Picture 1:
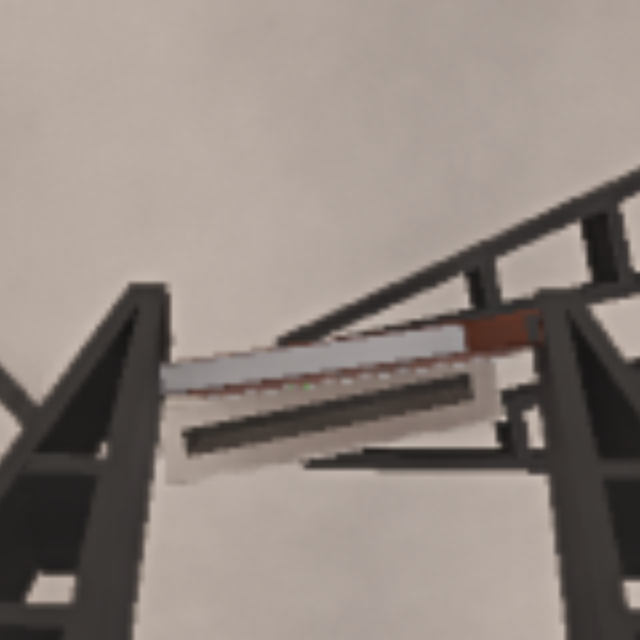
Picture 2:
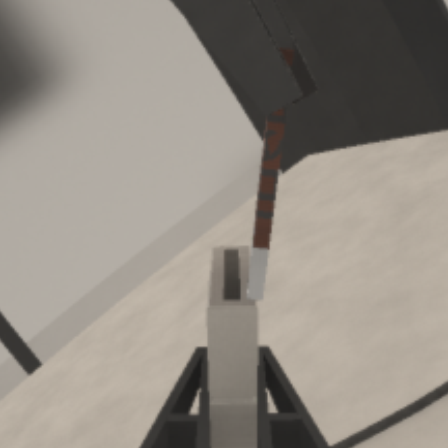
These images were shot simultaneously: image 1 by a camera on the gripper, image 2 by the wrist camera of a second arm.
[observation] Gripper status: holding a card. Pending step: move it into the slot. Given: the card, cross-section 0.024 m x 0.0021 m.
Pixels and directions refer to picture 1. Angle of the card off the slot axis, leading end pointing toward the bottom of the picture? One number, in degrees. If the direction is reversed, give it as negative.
6

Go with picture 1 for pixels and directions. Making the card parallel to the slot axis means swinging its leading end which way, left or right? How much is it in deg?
1 deg left

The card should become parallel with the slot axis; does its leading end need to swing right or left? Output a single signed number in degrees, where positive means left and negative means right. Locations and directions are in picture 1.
1

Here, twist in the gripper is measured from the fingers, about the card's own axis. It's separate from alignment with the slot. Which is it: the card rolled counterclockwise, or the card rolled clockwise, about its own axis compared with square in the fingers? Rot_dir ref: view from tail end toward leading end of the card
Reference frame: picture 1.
Counterclockwise

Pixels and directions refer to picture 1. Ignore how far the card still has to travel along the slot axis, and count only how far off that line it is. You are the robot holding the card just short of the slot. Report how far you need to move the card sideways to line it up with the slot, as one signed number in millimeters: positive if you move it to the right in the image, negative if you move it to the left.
-3 mm

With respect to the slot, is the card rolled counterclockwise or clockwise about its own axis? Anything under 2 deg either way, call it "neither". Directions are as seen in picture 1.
Clockwise

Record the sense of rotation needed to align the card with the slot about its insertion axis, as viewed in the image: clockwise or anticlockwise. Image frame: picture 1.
anticlockwise

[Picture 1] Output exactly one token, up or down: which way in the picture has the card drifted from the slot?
up

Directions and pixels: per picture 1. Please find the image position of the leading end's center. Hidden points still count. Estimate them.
(360, 365)

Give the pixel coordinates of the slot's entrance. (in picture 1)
(327, 415)

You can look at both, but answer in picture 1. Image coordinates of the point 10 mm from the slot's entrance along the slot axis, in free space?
(325, 430)

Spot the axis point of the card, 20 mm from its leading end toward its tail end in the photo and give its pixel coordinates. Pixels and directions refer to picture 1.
(354, 359)

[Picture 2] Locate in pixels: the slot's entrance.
(231, 271)

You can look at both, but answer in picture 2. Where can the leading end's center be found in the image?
(256, 271)

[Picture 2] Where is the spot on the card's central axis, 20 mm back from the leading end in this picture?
(272, 136)

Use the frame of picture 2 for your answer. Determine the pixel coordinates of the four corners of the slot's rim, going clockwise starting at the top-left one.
(224, 249), (238, 248), (241, 300), (223, 300)

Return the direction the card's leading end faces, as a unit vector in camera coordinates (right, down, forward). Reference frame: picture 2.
[-0.11, 0.91, 0.41]

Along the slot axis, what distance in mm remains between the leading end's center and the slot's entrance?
1 mm

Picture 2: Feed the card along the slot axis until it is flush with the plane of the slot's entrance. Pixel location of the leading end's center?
(256, 278)

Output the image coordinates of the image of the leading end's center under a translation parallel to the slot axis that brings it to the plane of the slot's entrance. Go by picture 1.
(360, 364)

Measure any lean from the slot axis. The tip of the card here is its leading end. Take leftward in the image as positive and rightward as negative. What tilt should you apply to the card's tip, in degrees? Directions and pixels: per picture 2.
-6°

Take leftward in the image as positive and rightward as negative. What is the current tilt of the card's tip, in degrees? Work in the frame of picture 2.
6°
